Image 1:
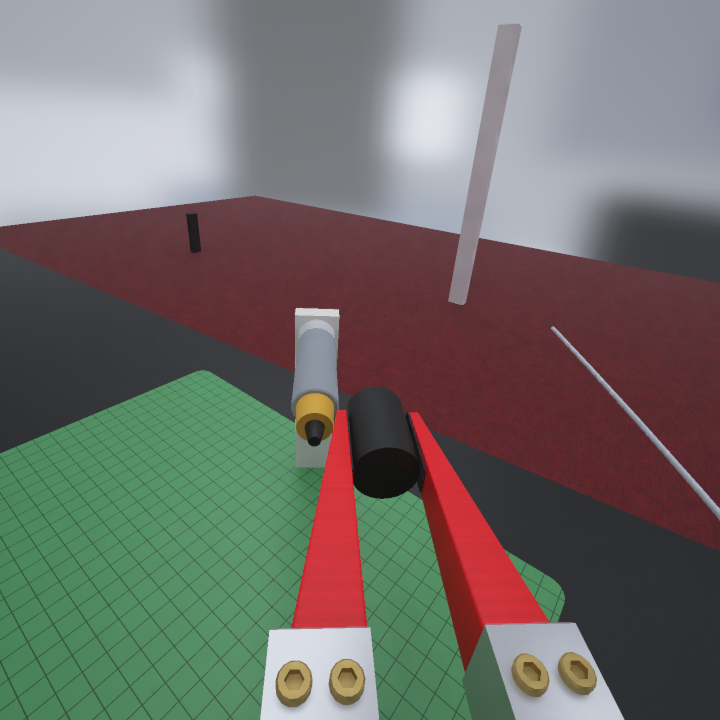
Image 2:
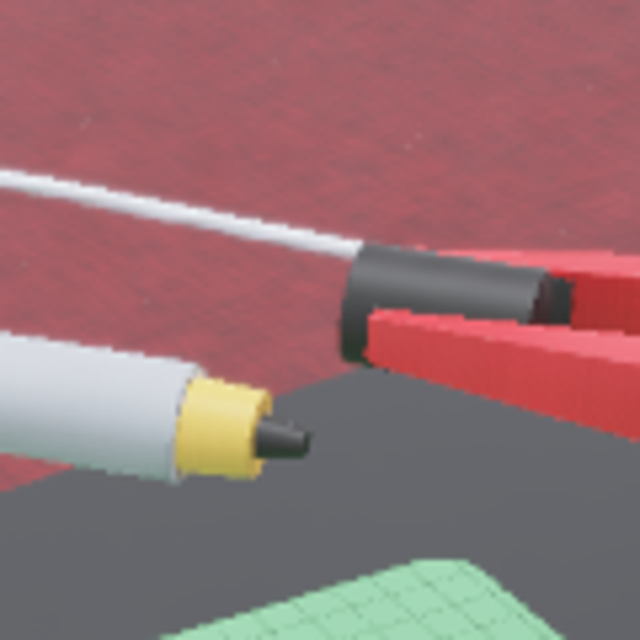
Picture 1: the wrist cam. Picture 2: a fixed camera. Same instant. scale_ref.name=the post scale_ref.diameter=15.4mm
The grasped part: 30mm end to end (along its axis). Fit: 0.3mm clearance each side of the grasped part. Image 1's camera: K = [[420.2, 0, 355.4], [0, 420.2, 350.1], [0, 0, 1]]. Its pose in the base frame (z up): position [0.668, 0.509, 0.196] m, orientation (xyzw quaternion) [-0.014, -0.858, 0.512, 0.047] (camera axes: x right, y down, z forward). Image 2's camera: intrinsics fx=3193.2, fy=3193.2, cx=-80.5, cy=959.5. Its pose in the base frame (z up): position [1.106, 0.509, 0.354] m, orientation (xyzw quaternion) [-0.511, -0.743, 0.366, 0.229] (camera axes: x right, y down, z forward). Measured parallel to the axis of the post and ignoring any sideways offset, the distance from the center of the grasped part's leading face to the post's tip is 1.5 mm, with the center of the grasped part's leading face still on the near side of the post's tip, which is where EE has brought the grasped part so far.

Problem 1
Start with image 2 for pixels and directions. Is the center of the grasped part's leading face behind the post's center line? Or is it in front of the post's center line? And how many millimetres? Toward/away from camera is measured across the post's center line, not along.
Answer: 10.1 mm behind
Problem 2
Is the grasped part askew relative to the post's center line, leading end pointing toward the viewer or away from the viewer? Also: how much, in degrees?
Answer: 0°
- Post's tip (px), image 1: [314, 441]
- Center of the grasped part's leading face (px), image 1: [374, 410]
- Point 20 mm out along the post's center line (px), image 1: [313, 483]
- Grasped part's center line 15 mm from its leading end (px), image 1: [379, 438]
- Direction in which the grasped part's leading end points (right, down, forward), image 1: [-0.07, -0.48, 0.88]
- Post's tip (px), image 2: [306, 443]
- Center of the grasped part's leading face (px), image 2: [355, 302]
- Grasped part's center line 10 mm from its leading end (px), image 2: [415, 311]
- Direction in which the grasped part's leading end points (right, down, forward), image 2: [-0.93, -0.21, 0.31]
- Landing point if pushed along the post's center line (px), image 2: [346, 301]
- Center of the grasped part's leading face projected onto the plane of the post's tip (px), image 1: [373, 407]
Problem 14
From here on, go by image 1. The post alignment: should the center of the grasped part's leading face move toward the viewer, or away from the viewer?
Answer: Away
